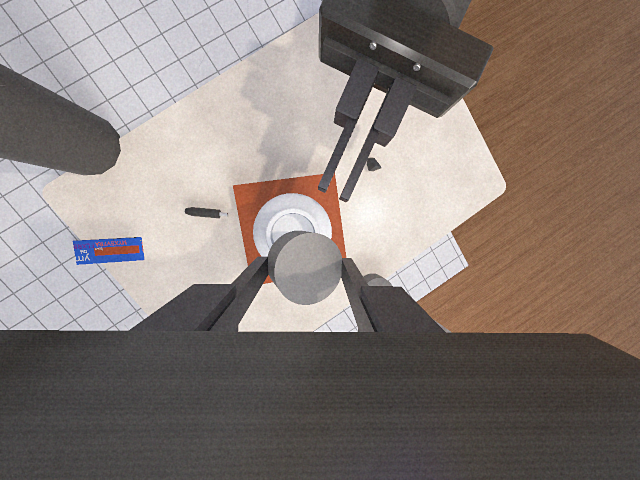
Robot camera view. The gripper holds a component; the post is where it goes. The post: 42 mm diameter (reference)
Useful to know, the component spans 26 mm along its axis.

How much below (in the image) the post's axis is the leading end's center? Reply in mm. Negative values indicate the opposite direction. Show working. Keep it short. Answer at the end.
Leading end at [298, 261], post at [293, 235]
Gap along the axis ≈ 6.9 mm
Pushed straight on, it lands at [297, 259]
Its miss has a component of 24.3 px down in the image
Scale that way ≈ 1.29 px/mm
Offset = 24.3 / 1.29 = 18.8 mm
Answer: 18.8

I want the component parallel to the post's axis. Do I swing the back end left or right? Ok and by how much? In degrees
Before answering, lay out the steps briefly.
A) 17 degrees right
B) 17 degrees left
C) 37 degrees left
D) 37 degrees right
Leading end at [298, 261]
20 mm back along its center line: [307, 267]
If it were straight, that would be at [298, 267]
The difference has a component of 8.9 px right
At about 1.53 px/mm, that's 8.9 / 1.53 = 5.8 mm
Its back end leans asin(5.8 / 20) = 17° that way, so its leading end points left
Answer: B

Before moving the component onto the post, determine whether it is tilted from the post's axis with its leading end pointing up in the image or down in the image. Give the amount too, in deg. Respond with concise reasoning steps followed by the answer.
Leading end at [298, 261]
20 mm back along its center line: [307, 267]
If it were straight, that would be at [298, 267]
The difference has a component of 0.4 px down in the image
At about 1.5 px/mm, that's 0.4 / 1.5 = 0.3 mm
Its back end leans asin(0.3 / 20) = 1° that way, so its leading end points up in the image
Answer: 1 degree up
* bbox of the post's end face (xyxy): [266, 209, 319, 261]
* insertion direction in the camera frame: [-0.13, -0.09, 0.99]
